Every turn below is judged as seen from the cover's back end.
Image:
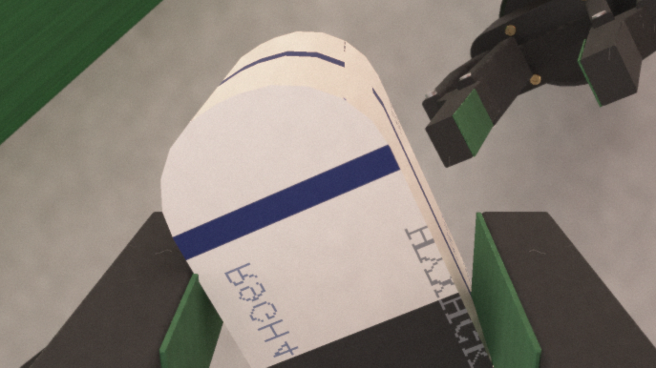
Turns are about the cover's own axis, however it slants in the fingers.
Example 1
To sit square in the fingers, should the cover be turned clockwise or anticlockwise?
clockwise
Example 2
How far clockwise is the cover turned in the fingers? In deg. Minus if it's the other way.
-25
